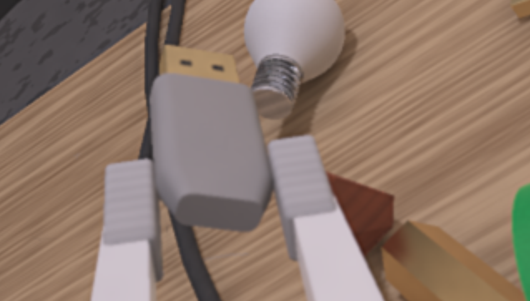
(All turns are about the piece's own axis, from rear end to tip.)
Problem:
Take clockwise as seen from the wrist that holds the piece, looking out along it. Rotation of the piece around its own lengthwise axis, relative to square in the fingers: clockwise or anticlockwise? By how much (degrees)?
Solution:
19° clockwise

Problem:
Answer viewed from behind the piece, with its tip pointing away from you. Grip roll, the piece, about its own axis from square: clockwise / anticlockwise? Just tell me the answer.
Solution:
clockwise

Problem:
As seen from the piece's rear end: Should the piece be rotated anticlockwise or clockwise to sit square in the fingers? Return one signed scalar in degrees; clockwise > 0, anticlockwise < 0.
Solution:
-19

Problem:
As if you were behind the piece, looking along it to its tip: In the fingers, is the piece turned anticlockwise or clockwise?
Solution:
clockwise
